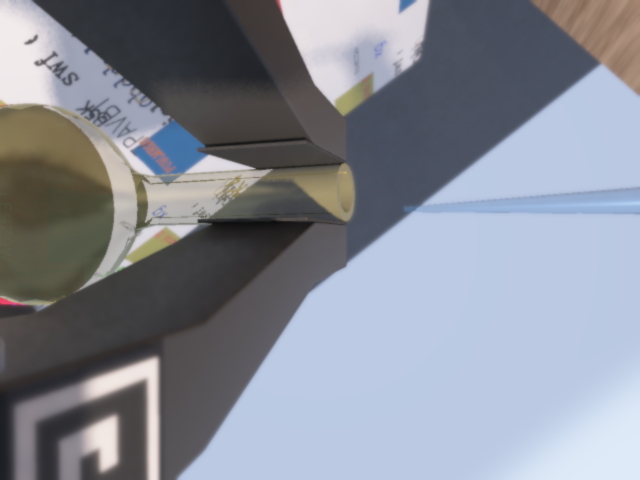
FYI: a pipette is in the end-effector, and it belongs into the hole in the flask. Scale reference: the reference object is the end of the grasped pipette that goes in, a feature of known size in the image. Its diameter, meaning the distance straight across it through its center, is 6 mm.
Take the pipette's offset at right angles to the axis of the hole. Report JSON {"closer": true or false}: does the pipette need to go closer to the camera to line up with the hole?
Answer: {"closer": true}
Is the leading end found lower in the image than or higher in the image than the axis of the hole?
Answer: Lower
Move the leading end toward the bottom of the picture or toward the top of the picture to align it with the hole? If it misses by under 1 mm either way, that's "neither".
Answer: Up
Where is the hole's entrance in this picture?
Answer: [346, 192]
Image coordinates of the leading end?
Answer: [404, 209]
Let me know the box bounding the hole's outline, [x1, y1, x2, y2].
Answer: [339, 171, 352, 212]
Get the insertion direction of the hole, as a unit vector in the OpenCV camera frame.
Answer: [-0.93, 0.01, 0.37]
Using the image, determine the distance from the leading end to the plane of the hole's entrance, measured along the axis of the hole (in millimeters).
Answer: 13 mm
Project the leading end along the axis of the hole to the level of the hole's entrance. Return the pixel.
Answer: [348, 211]
